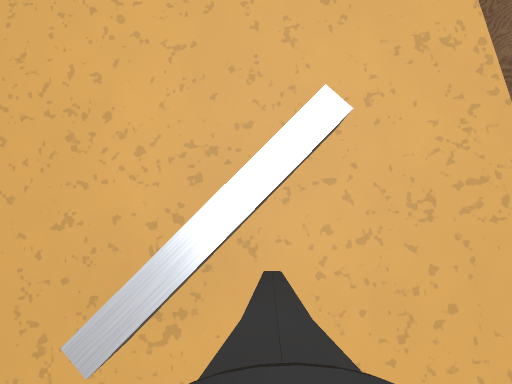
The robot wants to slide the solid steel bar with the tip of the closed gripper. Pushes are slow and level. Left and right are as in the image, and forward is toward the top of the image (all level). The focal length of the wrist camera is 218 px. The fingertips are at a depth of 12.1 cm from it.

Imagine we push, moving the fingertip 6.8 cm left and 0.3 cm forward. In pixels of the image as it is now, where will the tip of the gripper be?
(151, 267)

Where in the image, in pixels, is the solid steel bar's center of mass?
(219, 222)

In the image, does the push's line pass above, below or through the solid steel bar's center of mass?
Below it

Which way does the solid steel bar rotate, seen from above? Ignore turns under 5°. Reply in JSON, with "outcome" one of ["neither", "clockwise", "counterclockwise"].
{"outcome": "clockwise"}
